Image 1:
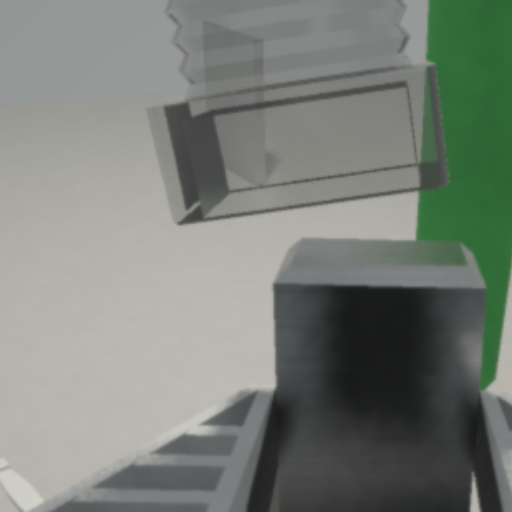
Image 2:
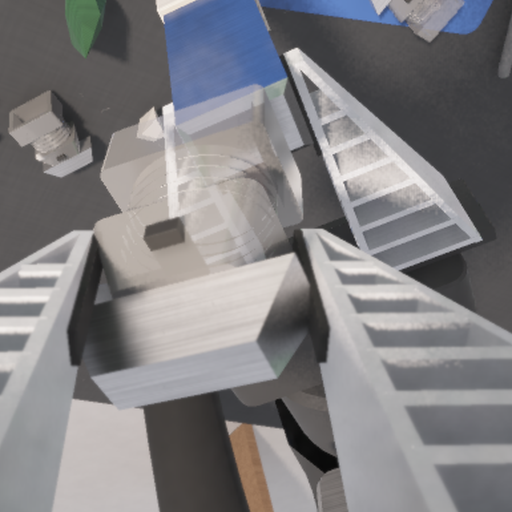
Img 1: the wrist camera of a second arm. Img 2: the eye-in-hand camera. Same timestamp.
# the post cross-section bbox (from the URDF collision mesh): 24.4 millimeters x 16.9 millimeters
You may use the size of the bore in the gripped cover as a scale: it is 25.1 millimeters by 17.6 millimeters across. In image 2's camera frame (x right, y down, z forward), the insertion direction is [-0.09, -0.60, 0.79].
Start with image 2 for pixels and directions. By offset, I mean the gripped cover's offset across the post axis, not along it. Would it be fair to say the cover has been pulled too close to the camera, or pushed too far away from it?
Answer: pulled
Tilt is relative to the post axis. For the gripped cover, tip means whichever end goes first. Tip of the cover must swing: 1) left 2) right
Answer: 1
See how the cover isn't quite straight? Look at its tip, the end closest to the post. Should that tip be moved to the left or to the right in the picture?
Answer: Left
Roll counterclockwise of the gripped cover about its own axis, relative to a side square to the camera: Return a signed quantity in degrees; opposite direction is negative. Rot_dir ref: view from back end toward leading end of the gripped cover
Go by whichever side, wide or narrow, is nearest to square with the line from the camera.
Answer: +29
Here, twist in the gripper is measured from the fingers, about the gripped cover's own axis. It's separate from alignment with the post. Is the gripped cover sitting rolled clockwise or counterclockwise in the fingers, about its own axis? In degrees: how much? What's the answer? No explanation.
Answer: 23° counterclockwise
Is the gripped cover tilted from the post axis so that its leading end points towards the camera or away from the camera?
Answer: towards
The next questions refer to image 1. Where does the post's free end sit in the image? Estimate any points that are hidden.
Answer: x=380, y=251
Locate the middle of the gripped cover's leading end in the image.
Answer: x=317, y=190
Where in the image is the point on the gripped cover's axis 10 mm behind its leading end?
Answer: x=302, y=105
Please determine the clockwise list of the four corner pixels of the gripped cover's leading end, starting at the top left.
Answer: x=170, y=227, x=211, y=192, x=438, y=159, x=450, y=187
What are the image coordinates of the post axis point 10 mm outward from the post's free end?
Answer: x=382, y=167
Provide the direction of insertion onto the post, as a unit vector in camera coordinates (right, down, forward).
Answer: [-0.03, 0.92, 0.39]
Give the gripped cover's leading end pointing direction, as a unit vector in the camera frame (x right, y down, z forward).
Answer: [0.14, 0.91, 0.38]
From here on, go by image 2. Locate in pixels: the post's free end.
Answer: x=247, y=140
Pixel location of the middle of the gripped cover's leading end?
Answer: x=207, y=157
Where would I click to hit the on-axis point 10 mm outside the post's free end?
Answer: x=254, y=166
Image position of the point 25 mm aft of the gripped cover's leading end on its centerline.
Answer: x=197, y=243
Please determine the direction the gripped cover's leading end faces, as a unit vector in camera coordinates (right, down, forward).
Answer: [0.06, -0.65, 0.76]
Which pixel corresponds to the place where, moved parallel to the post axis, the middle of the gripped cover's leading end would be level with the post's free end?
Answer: x=204, y=140
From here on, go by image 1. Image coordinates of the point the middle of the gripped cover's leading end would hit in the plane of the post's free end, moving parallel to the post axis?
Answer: x=318, y=242
